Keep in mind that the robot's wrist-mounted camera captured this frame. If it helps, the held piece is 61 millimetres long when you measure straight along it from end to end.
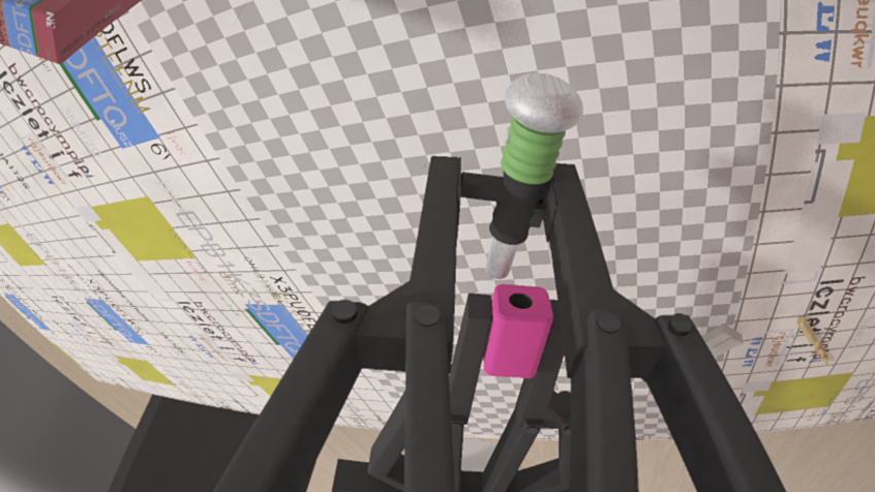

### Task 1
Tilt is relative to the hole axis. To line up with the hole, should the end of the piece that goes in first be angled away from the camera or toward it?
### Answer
toward
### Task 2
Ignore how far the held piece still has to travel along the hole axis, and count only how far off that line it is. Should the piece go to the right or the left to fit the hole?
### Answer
It should go to the right.
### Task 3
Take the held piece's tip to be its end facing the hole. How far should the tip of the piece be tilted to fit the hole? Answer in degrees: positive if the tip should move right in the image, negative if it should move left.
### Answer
+4.5°
